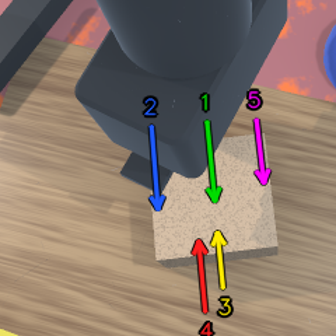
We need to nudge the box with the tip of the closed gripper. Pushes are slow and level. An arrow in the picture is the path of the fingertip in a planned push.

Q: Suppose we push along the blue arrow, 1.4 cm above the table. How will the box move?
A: It slides, and turns counterclockwise by about 40° (seen from above).
